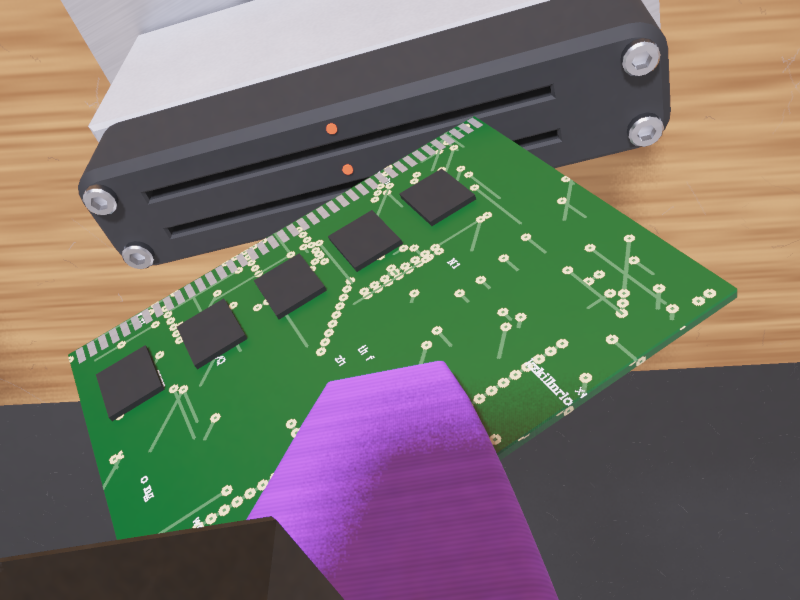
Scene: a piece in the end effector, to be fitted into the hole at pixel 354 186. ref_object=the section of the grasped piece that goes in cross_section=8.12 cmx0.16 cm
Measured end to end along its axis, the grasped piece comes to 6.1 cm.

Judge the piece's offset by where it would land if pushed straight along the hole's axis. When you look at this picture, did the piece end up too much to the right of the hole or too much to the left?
left

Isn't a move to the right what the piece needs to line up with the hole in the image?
Yes

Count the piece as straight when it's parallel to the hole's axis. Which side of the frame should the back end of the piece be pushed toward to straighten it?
Left

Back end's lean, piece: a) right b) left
a

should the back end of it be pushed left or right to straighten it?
left

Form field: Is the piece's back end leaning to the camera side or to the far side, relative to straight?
The back end leans 11° to the camera side.

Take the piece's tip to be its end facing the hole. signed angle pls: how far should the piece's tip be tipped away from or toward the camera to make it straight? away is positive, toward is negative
-11°

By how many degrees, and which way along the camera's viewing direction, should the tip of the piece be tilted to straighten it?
11° toward the camera

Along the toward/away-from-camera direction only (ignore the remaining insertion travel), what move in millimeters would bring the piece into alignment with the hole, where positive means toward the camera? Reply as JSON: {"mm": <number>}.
{"mm": -3.6}

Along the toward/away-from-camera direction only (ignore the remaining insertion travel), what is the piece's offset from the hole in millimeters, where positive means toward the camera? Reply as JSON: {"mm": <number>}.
{"mm": 3.6}
